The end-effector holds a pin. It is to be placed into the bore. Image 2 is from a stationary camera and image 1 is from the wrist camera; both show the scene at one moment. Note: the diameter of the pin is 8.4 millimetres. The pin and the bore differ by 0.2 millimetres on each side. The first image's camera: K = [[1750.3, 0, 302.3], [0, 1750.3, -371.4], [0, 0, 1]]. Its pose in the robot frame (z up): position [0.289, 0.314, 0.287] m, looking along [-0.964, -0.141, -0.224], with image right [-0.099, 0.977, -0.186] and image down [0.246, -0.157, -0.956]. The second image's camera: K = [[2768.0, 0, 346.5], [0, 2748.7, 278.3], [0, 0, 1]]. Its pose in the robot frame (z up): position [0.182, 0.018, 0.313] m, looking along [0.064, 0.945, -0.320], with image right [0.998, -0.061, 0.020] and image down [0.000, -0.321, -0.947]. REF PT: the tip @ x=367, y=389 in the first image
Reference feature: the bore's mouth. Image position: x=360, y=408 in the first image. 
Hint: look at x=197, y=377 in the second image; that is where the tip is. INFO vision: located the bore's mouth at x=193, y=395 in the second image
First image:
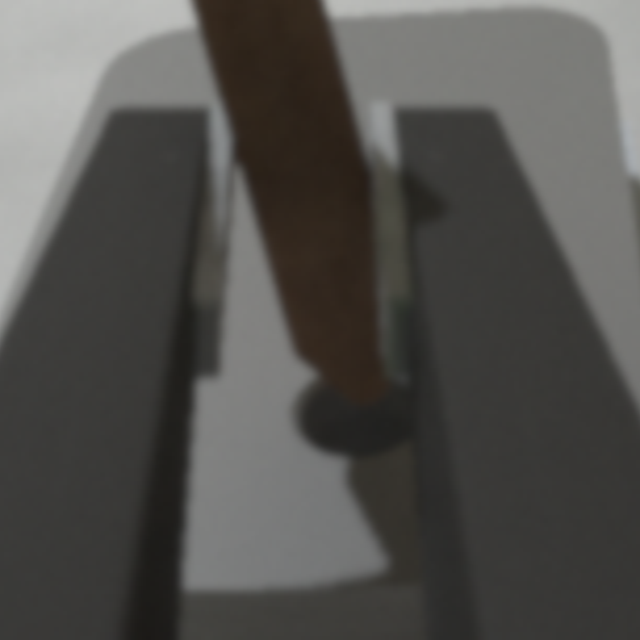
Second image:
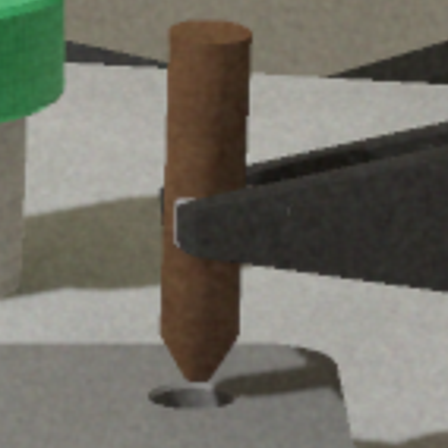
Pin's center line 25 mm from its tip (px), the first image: x=277, y=69
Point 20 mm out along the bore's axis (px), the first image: x=327, y=149
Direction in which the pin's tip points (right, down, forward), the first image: [0.24, 0.94, 0.25]
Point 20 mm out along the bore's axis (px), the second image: x=193, y=213
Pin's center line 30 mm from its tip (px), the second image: x=207, y=110
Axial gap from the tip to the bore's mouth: 0.0018 m
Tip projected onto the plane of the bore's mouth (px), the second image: x=197, y=393
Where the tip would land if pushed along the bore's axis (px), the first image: x=370, y=412
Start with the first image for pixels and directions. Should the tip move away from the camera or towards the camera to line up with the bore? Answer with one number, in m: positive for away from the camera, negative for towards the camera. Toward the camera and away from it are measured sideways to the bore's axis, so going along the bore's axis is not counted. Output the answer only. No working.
+0.0005
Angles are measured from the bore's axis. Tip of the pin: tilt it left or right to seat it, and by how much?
Left by 7.5°
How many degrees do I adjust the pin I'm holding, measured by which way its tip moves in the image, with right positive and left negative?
-7.5°
